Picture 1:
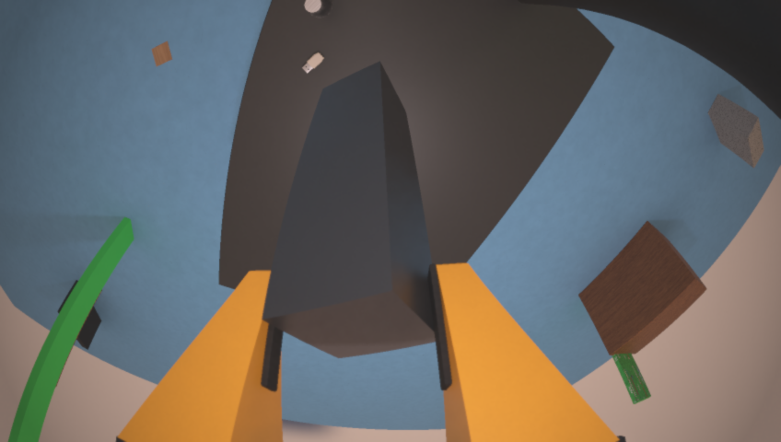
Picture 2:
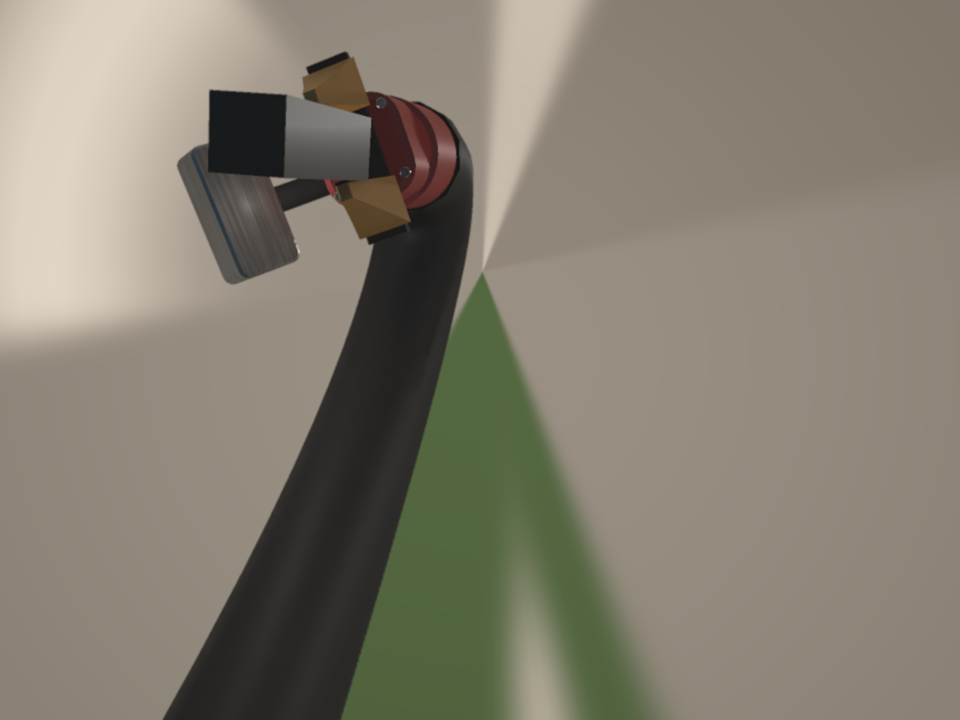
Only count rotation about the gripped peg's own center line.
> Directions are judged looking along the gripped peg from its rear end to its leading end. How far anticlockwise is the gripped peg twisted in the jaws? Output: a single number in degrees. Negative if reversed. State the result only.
+23

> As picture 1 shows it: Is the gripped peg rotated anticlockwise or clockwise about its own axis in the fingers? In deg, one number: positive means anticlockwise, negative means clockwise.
+23

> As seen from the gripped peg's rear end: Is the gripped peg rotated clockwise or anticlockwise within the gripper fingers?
anticlockwise
